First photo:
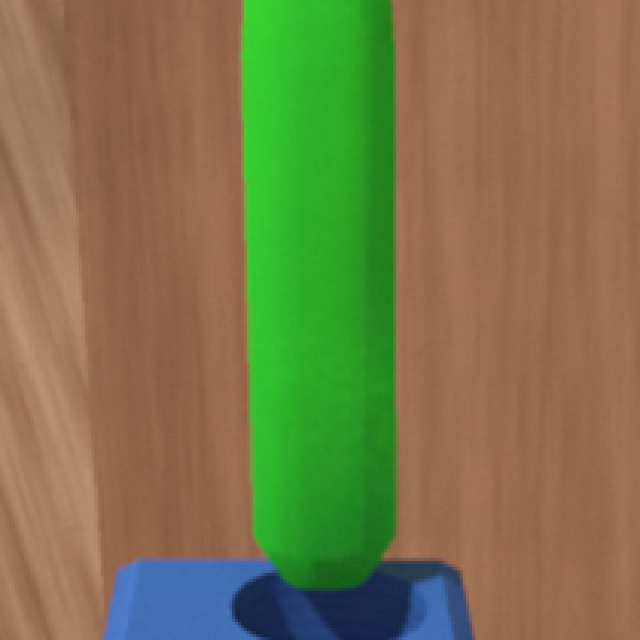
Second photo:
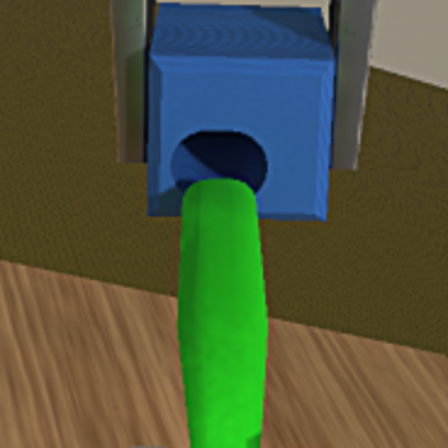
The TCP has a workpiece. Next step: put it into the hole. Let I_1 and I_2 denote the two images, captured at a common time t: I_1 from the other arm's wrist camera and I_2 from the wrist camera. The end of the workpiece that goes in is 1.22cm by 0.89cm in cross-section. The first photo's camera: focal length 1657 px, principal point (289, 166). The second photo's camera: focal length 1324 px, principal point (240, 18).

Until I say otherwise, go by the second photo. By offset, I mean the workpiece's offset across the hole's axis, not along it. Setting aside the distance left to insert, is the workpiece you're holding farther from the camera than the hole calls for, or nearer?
Farther
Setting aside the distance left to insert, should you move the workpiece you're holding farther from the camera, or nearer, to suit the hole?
Nearer
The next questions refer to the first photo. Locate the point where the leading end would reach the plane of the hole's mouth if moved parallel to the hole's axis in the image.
(325, 576)
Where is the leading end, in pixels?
(325, 574)
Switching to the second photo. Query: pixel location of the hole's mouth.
(219, 167)
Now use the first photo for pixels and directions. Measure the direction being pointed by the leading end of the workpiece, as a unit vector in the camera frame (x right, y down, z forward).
[0.02, 0.97, 0.25]
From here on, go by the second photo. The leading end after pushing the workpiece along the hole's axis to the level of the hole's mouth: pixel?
(219, 194)
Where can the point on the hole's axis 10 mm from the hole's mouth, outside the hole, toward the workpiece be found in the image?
(218, 189)
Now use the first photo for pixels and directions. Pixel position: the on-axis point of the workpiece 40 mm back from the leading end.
(319, 116)
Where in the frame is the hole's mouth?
(328, 605)
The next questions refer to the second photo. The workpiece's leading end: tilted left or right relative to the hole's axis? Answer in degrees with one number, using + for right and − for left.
-1
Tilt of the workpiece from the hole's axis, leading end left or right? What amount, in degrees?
left, 1°
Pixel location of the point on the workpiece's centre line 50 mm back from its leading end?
(222, 344)
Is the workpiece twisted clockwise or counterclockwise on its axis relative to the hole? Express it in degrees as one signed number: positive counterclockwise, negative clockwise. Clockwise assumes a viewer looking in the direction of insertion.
+2
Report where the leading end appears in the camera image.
(219, 195)
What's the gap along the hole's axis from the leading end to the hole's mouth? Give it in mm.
0.2 mm
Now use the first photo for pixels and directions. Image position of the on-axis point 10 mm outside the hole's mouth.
(329, 494)
